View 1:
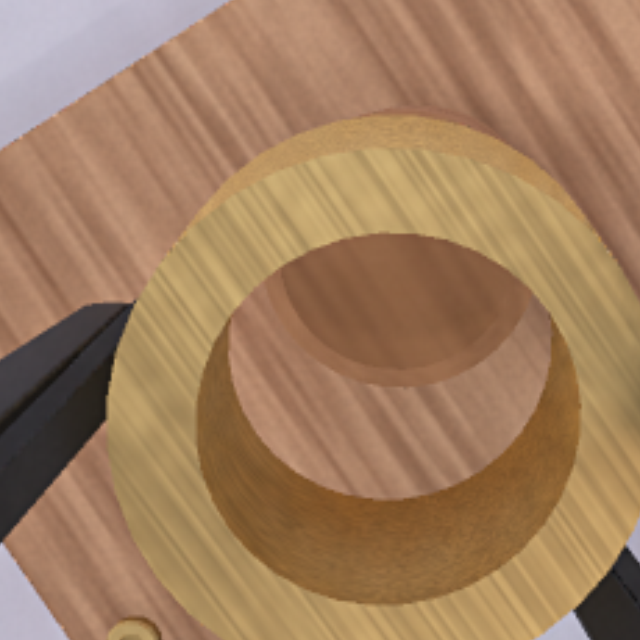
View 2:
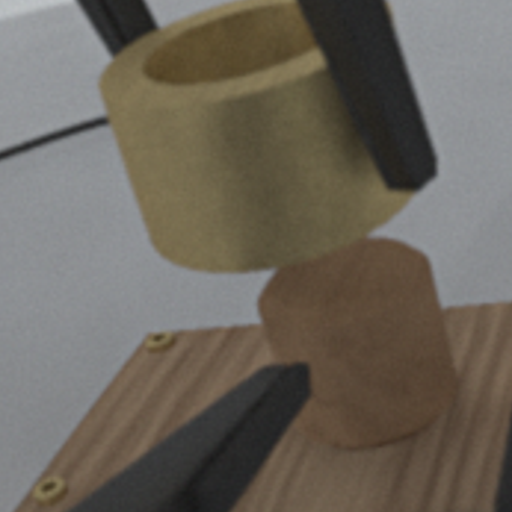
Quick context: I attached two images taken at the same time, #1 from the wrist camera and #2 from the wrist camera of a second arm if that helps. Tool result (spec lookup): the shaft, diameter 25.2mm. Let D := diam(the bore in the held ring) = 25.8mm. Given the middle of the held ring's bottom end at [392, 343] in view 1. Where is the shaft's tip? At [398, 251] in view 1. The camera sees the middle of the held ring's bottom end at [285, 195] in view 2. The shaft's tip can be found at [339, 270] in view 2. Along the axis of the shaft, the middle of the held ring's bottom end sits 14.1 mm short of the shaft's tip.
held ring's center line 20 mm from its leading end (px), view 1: [391, 413]
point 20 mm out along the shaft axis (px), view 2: [304, 136]
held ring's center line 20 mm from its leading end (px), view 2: [247, 54]
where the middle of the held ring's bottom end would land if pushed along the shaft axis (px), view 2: [311, 290]
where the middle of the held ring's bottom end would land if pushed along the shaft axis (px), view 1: [408, 317]
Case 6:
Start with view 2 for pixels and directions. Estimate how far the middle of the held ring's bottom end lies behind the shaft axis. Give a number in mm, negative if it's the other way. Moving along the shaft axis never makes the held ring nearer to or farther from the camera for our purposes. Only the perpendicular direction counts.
-4.0
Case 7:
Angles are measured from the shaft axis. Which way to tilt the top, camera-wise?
Away from the camera.
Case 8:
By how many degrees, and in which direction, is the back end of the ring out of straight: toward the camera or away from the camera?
6.8°, toward the camera
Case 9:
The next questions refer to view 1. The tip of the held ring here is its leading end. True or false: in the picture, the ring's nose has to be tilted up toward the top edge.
False
